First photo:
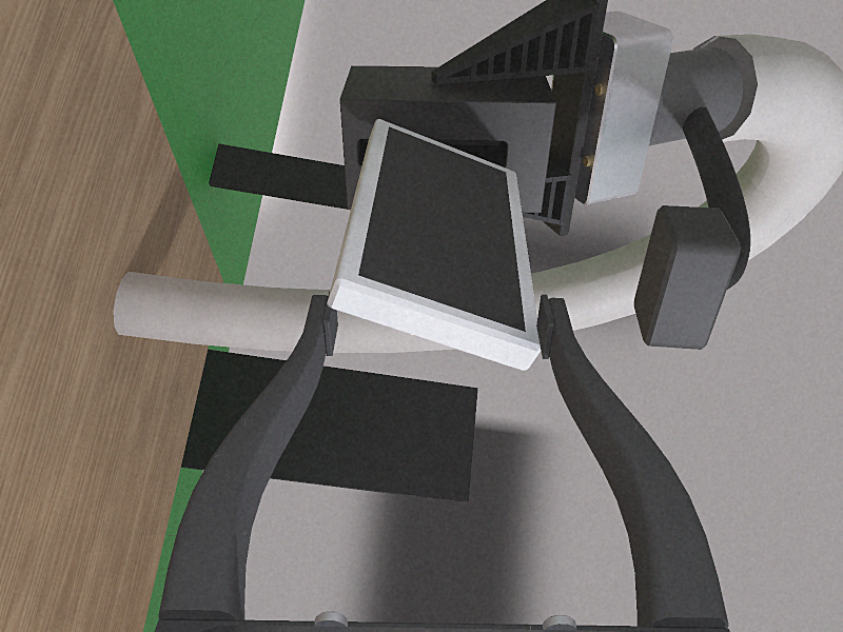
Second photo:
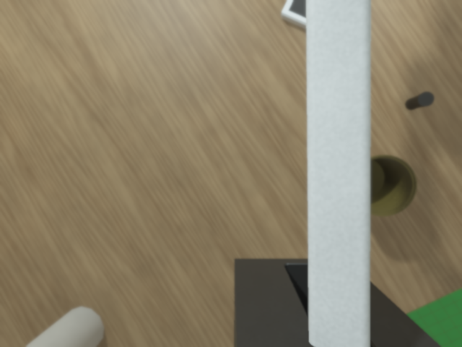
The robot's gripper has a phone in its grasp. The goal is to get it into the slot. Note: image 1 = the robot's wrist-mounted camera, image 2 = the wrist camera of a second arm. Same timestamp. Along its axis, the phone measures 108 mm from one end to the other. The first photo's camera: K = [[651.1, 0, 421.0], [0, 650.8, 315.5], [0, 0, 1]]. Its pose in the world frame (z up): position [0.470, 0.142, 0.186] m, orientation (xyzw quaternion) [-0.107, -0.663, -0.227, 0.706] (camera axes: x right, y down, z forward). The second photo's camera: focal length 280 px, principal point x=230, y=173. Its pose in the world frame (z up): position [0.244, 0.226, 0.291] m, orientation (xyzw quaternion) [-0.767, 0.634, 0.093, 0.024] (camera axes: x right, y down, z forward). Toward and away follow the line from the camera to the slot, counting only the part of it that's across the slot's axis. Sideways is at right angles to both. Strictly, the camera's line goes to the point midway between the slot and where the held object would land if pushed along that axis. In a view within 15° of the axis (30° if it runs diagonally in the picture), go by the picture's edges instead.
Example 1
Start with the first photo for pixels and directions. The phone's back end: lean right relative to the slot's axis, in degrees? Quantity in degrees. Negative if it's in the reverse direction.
-1.3
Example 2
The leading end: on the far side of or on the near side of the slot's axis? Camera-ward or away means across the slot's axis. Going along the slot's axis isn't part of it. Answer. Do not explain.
Near side
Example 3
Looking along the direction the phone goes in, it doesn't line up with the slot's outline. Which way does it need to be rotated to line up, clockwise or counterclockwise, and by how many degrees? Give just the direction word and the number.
counterclockwise 21.0
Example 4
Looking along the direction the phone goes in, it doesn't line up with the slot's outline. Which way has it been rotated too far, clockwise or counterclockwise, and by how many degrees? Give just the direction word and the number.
clockwise 21.0
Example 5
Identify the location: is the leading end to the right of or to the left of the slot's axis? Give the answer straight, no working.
Right
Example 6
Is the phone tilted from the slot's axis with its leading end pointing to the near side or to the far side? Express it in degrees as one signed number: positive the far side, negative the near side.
-1.3
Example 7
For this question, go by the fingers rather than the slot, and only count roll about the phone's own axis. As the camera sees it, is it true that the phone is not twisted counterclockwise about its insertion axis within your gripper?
Yes
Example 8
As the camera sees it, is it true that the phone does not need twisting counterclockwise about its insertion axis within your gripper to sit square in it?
No
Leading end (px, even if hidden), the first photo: x=443, y=156
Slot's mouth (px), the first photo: x=431, y=154
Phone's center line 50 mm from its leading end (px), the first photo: x=440, y=220
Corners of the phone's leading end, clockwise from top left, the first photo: x=379, y=121, x=512, y=172, x=504, y=189, x=372, y=138
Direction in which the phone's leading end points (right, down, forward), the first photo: [0.04, -0.63, 0.78]
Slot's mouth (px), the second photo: x=322, y=303
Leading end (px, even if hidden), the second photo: x=338, y=287
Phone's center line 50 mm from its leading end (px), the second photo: x=337, y=108
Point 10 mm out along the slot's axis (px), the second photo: x=323, y=271
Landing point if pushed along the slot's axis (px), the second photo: x=337, y=312
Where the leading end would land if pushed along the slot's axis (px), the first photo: x=443, y=148
